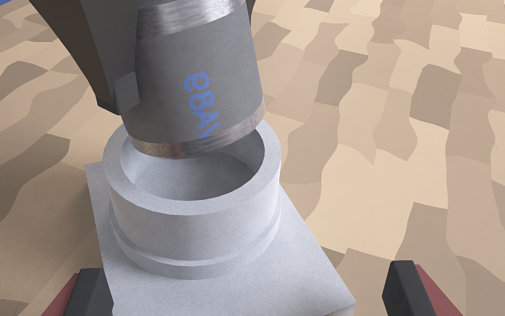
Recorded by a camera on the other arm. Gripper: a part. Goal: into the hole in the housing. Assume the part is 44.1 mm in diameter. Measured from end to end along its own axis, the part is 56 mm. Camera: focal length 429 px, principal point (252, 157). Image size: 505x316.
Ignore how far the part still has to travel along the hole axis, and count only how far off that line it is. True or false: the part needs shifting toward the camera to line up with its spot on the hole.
False
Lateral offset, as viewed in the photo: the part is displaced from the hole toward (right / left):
Right
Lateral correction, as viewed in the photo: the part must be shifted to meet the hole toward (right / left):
Left
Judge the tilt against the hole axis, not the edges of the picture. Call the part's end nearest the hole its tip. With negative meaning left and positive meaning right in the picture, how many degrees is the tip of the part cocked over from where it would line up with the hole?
11°
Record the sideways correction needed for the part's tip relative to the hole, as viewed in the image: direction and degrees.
Left, 11°
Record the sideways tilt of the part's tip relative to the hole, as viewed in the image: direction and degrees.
Right, 11°
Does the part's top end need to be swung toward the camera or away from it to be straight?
The top end needs to be swung toward the camera.
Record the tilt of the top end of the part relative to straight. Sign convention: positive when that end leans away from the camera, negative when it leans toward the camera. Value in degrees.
11°
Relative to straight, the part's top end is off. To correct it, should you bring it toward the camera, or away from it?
toward
